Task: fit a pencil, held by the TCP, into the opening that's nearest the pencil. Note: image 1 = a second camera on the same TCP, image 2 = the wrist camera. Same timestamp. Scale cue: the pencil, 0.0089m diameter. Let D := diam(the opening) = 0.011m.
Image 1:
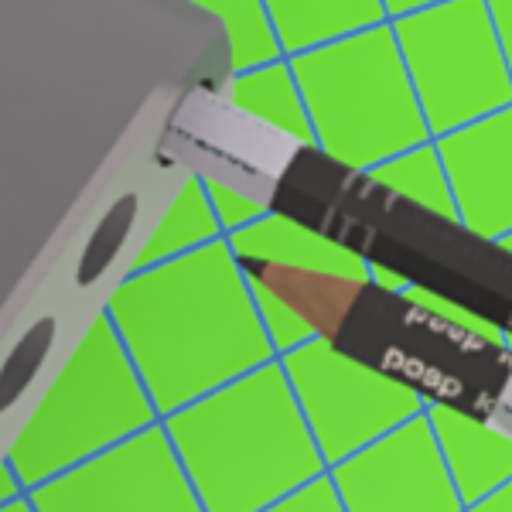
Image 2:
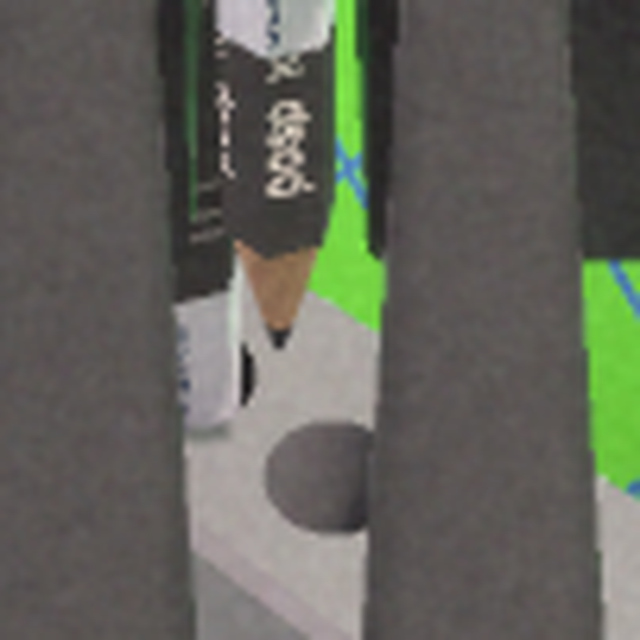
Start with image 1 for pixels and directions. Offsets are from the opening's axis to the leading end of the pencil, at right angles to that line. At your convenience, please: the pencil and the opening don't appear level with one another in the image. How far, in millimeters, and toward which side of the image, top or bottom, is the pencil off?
Toward the top, 4.3 mm
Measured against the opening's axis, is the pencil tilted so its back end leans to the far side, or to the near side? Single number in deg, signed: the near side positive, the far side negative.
0.2
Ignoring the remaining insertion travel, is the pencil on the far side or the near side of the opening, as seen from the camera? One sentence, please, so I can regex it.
It is on the near side.
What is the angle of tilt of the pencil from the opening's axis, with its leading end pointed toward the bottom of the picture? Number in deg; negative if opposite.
0.2
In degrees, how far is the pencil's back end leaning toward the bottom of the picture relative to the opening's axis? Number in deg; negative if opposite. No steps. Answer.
-0.2
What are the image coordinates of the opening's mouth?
(107, 239)
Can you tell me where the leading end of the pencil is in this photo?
(237, 257)
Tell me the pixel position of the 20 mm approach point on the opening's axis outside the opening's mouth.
(288, 329)
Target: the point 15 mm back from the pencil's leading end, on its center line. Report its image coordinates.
(369, 323)
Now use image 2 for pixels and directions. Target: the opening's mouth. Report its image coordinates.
(333, 476)
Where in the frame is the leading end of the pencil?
(278, 347)
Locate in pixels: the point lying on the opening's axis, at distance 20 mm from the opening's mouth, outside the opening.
(337, 277)
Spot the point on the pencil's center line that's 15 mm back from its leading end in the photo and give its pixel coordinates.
(278, 192)
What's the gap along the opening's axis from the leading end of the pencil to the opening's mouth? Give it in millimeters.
12.2 mm
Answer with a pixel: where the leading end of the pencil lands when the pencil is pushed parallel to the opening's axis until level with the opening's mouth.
(278, 466)
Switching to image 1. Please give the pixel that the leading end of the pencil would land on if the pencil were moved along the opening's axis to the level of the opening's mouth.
(126, 201)
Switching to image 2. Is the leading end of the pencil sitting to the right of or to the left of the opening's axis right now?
left
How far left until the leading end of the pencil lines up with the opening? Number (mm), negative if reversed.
-4.4
